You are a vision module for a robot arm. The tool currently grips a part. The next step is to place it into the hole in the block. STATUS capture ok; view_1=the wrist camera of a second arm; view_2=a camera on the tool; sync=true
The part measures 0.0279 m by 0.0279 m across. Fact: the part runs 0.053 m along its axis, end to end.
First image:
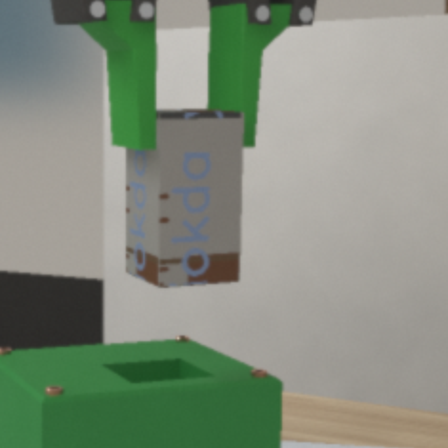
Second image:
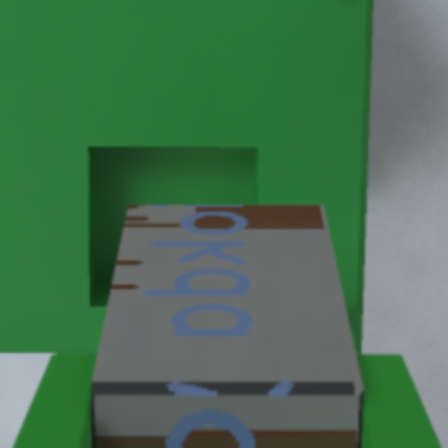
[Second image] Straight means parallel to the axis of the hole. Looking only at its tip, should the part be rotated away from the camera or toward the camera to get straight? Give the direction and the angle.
Away from the camera, 3°
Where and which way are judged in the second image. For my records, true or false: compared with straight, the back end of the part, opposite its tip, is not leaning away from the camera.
False
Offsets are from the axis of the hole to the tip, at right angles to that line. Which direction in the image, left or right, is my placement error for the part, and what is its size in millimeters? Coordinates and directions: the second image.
Right, 8 mm
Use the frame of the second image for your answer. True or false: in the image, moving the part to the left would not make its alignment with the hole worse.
True
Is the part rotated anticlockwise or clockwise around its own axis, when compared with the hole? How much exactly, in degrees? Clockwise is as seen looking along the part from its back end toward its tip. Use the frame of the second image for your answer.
anticlockwise, 1°
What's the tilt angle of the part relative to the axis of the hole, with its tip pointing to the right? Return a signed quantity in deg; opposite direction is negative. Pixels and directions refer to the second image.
1
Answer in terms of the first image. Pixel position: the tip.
(181, 277)
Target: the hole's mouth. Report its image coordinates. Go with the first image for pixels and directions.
(157, 370)
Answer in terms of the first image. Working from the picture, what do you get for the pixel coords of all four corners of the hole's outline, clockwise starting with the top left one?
(101, 364), (180, 358), (216, 376), (132, 383)
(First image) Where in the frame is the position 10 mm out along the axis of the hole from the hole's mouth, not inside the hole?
(157, 339)
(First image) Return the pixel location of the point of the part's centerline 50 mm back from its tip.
(183, 120)
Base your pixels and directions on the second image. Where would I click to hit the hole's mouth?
(173, 227)
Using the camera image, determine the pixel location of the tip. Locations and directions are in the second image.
(225, 293)
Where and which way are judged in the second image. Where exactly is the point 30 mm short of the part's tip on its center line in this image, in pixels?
(226, 399)
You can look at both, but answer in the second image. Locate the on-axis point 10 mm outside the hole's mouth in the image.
(171, 248)
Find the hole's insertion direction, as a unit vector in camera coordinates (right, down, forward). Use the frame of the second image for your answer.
[-0.02, -0.18, 0.98]
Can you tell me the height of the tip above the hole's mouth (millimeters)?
30 mm
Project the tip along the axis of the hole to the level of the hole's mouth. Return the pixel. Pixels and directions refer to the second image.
(221, 226)
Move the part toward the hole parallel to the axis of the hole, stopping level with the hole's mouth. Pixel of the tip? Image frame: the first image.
(180, 368)
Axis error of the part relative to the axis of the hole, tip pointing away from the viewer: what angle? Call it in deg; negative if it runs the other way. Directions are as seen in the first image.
3
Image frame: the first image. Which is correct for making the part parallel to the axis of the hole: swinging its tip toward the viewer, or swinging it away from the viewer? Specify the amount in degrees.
toward, 3°
